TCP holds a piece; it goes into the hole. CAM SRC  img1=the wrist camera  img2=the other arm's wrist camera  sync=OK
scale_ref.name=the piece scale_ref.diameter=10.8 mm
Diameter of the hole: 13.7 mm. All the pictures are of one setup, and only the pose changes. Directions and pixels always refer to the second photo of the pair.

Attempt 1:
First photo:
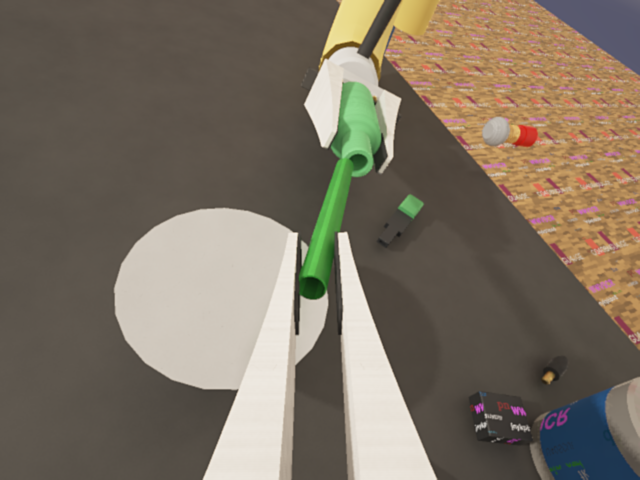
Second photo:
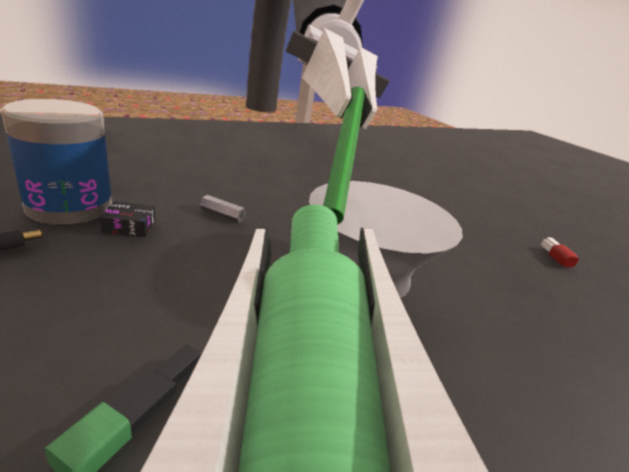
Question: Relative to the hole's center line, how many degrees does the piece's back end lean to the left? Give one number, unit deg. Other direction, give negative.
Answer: -10
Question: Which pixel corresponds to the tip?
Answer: (332, 216)
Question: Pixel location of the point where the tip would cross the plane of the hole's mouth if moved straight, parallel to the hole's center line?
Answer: (332, 226)
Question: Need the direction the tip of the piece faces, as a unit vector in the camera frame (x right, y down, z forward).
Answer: [-0.17, 0.70, -0.69]

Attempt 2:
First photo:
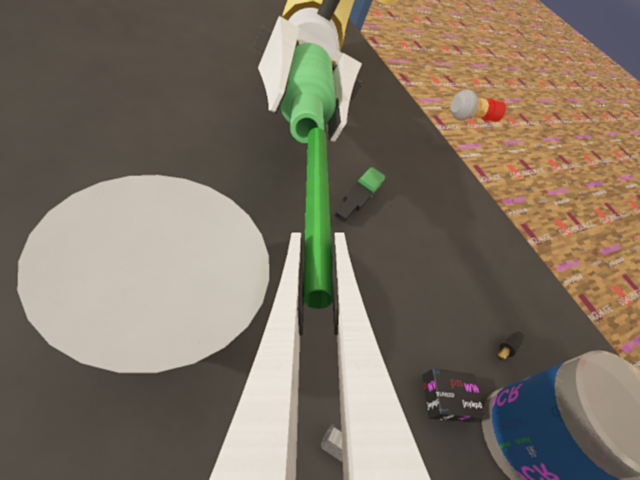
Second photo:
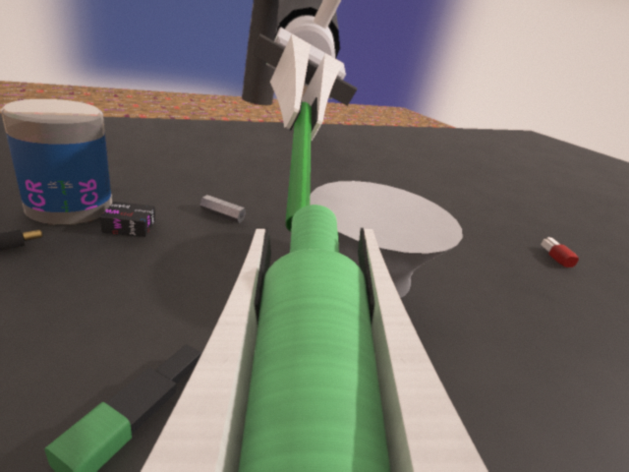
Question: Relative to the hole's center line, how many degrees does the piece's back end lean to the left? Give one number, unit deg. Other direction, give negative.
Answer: 0
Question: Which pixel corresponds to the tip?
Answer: (297, 224)
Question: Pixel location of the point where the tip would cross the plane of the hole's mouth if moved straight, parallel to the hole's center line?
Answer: (297, 224)
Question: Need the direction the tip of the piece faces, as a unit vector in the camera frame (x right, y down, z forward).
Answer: [0.00, 0.66, -0.75]

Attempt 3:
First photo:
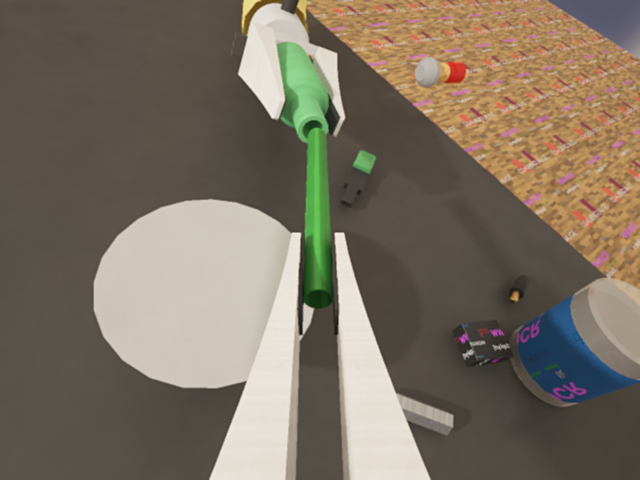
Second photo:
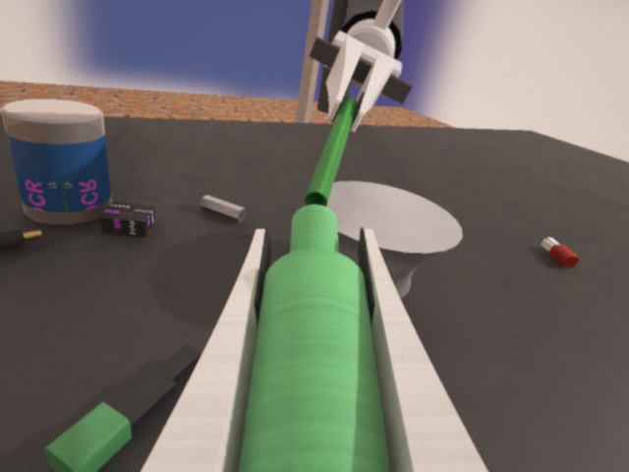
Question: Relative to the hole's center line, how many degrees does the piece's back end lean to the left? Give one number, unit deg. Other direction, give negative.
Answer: -11
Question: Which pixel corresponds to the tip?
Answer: (316, 201)
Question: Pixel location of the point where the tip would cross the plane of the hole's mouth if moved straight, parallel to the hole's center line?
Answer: (316, 218)
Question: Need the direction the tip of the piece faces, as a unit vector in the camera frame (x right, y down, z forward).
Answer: [-0.19, 0.62, -0.76]
